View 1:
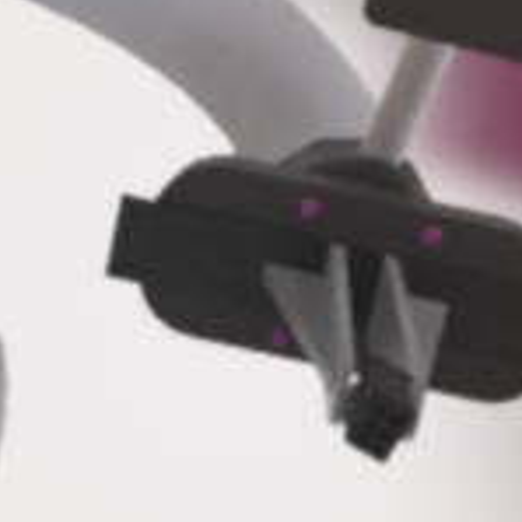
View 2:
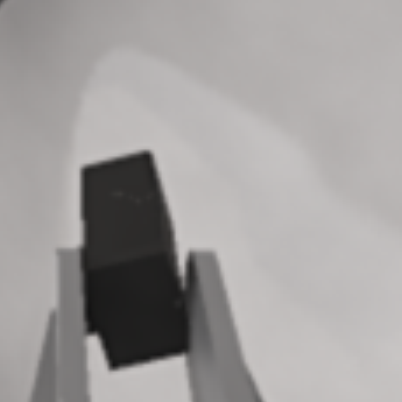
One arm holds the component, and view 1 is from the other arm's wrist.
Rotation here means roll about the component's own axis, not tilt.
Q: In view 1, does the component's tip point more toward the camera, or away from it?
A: Toward
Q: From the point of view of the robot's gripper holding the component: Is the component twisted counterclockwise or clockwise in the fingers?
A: Counterclockwise
